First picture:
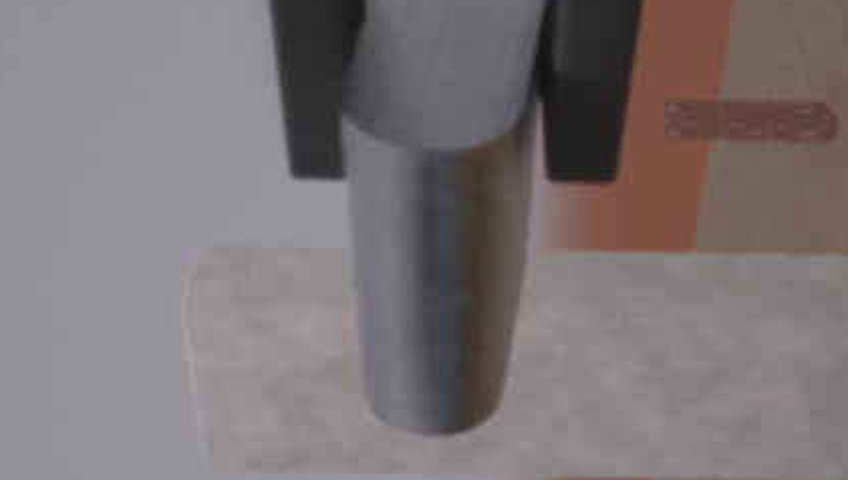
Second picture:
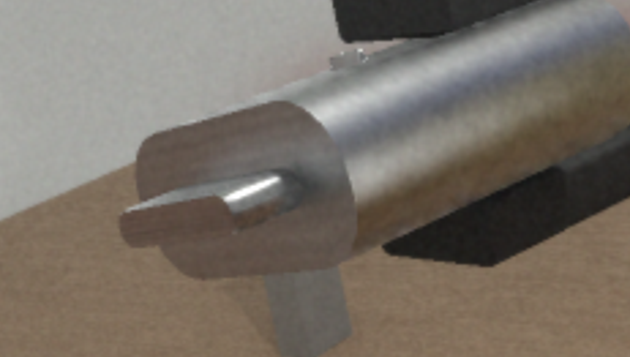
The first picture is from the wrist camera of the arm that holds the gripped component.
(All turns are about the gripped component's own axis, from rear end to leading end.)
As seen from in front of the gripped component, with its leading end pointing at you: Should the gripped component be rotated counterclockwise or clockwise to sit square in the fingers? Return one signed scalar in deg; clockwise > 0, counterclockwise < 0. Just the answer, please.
+9
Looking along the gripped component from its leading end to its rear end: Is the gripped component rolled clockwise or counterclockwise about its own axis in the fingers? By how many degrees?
Counterclockwise, 9°
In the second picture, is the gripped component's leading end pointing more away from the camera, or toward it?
Toward
